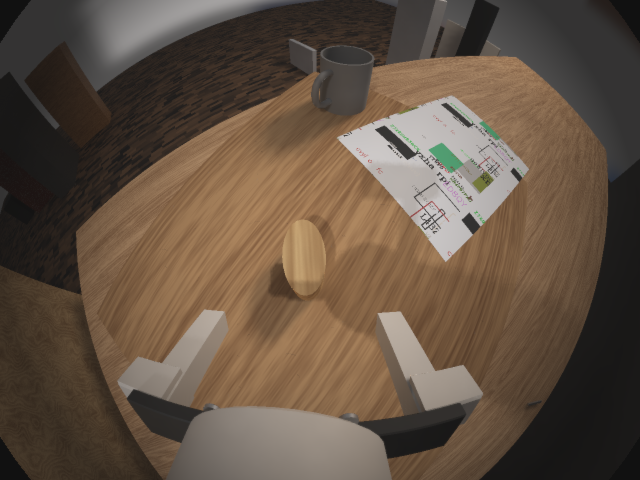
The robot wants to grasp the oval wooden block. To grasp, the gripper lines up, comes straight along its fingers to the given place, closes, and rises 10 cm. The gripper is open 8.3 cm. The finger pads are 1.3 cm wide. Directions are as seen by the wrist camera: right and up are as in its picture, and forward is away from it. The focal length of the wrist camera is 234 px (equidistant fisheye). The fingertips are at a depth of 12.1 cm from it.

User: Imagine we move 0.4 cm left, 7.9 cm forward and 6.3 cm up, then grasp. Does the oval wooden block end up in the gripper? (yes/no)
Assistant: no

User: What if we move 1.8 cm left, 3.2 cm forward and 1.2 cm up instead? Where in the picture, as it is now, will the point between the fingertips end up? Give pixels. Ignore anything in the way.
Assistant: (276, 288)

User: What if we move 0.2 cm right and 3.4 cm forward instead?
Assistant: (307, 305)

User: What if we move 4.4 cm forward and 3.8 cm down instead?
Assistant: (305, 348)

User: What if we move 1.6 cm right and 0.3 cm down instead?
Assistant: (330, 328)

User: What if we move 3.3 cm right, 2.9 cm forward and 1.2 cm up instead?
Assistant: (354, 290)

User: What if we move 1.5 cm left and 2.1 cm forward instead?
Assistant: (279, 310)

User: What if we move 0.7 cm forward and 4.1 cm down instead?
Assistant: (302, 378)
